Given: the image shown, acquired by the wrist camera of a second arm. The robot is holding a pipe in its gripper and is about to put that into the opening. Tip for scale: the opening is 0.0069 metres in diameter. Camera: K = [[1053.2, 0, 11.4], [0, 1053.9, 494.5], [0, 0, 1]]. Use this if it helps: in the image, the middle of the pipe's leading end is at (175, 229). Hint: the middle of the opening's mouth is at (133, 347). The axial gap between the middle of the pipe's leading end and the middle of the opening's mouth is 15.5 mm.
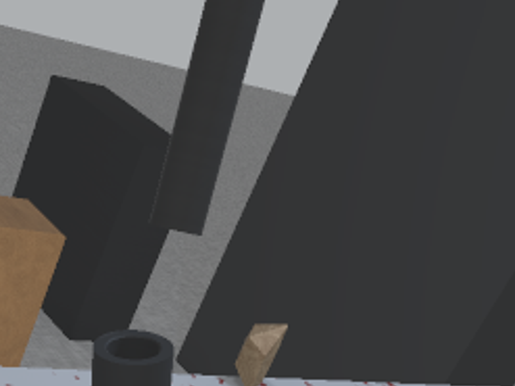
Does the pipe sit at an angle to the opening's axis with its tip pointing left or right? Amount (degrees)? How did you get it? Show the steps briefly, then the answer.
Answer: Tip at (175, 229)
20 mm back along its center line: (220, 54)
If it were straight, that would be at (189, 53)
The difference has a component of 33.1 px right
At about 8.98 px/mm, that's 33.1 / 8.98 = 3.7 mm
Its back end leans asin(3.7 / 20) = 11° that way, so its tip points left
Answer: left, 11°
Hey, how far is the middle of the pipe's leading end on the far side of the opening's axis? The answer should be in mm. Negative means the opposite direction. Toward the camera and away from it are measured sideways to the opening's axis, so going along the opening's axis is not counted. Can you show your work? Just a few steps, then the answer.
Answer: Tip at (175, 229), opening at (133, 347)
Gap along the axis ≈ 15.5 mm
Pushed straight in, it lands at (165, 346)
Its miss has a component of 2.6 px farther from the camera
Scale that way ≈ 3.36 px/mm
Offset = 2.6 / 3.36 = 0.8 mm
Answer: 0.8
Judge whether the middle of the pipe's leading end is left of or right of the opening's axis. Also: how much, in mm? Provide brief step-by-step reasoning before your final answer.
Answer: Tip at (175, 229), opening at (133, 347)
Gap along the axis ≈ 15.5 mm
Pushed straight in, it lands at (165, 346)
Its miss has a component of 32.5 px right
Scale that way ≈ 7.81 px/mm
Offset = 32.5 / 7.81 = 4.2 mm
Answer: right, 4.2 mm
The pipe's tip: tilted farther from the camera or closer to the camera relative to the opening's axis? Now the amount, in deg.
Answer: closer, 17°
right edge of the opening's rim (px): (160, 348)
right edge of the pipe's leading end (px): (201, 235)
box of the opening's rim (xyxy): [106, 335, 160, 358]
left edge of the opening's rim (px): (106, 345)
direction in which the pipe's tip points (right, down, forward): [-0.22, 0.93, 0.30]
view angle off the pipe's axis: 88°
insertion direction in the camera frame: [0.01, 0.83, 0.55]
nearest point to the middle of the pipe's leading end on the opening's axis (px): (140, 230)
